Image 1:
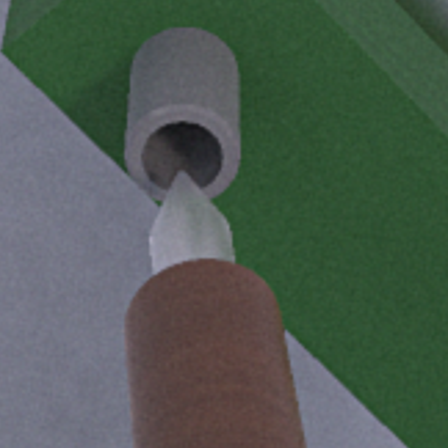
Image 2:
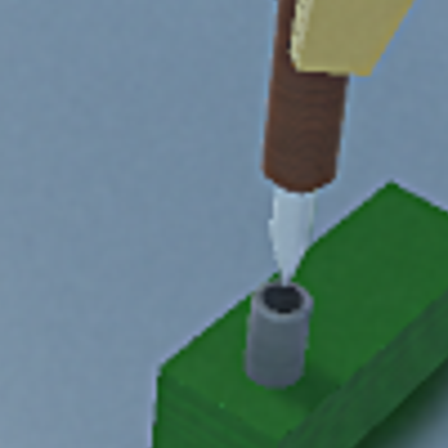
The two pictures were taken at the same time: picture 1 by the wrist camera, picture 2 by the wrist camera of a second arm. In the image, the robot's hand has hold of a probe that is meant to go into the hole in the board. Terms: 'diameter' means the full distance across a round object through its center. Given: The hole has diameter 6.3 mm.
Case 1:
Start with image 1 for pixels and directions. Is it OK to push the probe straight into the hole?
Not yet. Tilt the probe's tail end 4.8 degrees left, pivoting on its tip. Then slide it straight in.

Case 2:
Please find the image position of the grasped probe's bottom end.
(181, 176)

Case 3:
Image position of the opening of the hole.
(182, 157)

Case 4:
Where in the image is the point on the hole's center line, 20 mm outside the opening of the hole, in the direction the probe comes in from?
(178, 301)

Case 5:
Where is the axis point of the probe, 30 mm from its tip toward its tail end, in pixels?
(214, 414)

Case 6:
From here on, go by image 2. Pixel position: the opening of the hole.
(282, 298)

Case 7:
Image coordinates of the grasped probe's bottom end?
(285, 284)

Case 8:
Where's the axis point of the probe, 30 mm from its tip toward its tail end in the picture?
(306, 107)

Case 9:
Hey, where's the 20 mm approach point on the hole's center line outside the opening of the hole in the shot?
(297, 191)

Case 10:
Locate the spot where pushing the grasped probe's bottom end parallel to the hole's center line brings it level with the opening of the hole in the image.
(283, 298)

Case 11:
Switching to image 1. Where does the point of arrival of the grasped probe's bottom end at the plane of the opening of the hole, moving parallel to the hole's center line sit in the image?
(182, 158)

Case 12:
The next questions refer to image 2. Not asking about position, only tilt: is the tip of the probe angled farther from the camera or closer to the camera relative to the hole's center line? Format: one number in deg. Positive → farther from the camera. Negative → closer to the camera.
-4.6

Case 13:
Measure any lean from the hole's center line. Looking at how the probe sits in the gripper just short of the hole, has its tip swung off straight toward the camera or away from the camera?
Its tip has swung 4.6° toward the camera.
